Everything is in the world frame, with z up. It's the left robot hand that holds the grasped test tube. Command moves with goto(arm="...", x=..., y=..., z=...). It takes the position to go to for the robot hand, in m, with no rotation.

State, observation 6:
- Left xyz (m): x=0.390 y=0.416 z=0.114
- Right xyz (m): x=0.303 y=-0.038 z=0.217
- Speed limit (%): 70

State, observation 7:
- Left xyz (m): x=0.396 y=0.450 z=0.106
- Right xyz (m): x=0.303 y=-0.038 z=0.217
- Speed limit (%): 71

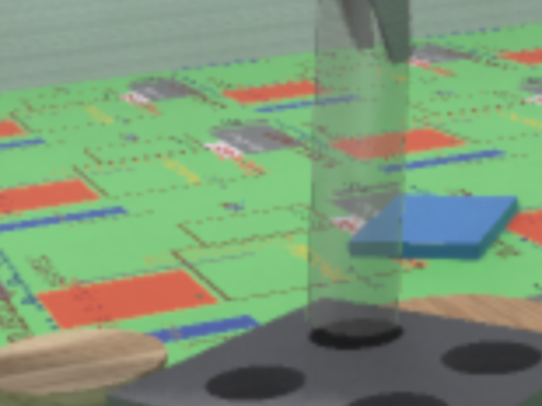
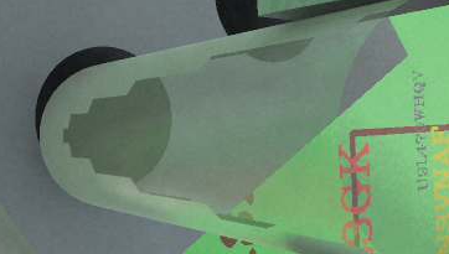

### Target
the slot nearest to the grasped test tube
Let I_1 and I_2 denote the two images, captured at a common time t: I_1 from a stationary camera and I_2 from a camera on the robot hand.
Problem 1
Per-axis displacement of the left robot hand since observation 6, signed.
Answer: x=0.006 y=0.034 z=-0.008

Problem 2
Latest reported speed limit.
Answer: 71%

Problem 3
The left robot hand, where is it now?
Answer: x=0.396 y=0.450 z=0.106
